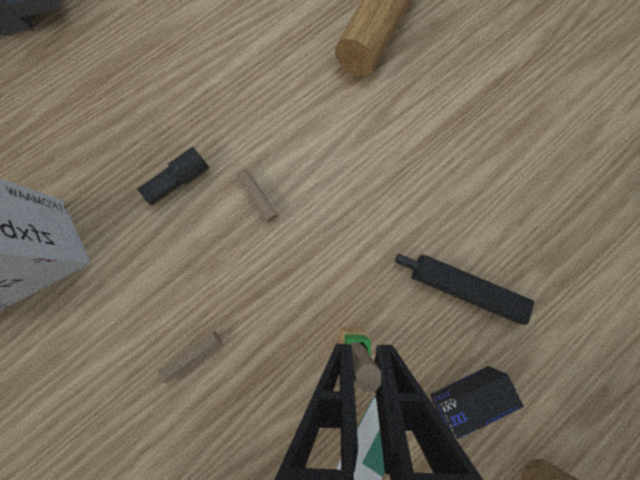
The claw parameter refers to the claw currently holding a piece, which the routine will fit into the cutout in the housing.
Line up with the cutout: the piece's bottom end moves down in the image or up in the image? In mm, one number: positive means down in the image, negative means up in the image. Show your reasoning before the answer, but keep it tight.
Leading end at [355, 352], cutout at [359, 351]
Gap along the axis ≈ 9.5 mm
Pushed straight in, it lands at [352, 347]
Its miss has a component of 3.9 px up in the image
Scale that way ≈ 2.39 px/mm
Offset = 3.9 / 2.39 = 1.6 mm
Answer: 1.6
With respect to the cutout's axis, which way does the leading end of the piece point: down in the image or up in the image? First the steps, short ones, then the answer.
Leading end at [355, 352]
30 mm back along its center line: [367, 376]
If it were straight, that would be at [369, 373]
The difference has a component of 3.0 px down in the image
At about 3.45 px/mm, that's 3.0 / 3.45 = 0.9 mm
Its back end leans asin(0.9 / 30) = 2° that way, so its leading end points up in the image
Answer: up
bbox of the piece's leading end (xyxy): [345, 342, 364, 362]
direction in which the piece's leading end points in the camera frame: [-0.01, 0.15, 0.99]
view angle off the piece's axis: 15°
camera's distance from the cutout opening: 14.2 cm
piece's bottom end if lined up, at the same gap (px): [363, 356]
